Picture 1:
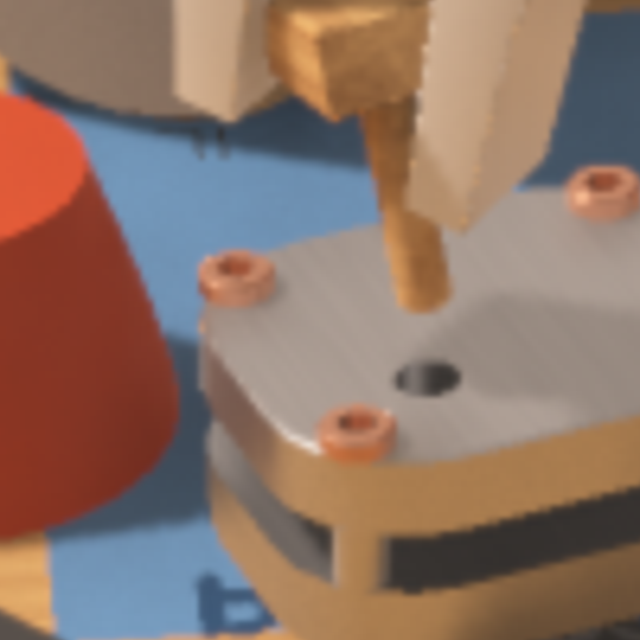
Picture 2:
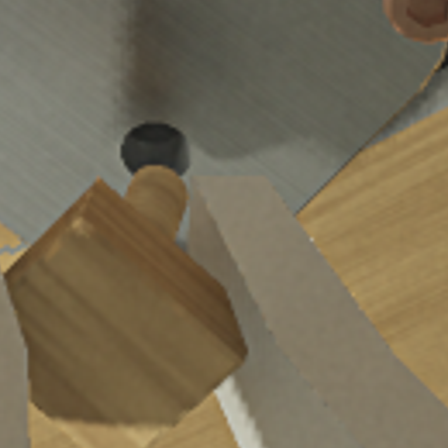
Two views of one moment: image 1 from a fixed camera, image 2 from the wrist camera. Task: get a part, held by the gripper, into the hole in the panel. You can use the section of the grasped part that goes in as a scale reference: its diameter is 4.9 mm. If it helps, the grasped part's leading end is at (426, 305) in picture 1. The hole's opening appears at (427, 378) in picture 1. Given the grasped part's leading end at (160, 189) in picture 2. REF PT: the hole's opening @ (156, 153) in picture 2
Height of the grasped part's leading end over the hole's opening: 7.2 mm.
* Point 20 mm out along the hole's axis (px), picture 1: (420, 178)
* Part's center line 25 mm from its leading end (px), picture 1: (373, 35)
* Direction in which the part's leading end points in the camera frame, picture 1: [0.16, 0.90, 0.41]
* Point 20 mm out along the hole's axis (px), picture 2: (171, 273)
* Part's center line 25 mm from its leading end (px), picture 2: (108, 324)
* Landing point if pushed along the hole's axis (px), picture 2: (155, 148)
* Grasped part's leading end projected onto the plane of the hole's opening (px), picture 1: (429, 376)
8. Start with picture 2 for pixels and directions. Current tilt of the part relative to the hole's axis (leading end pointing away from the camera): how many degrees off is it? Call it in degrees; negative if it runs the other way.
+5
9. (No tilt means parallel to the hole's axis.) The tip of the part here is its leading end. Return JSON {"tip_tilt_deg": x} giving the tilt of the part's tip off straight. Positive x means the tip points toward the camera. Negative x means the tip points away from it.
{"tip_tilt_deg": -5}
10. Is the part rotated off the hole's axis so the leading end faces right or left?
Right
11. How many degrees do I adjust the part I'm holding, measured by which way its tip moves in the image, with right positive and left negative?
-12°
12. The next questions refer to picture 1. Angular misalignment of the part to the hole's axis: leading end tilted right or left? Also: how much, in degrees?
Right, 9 degrees
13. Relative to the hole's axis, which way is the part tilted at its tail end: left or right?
Left
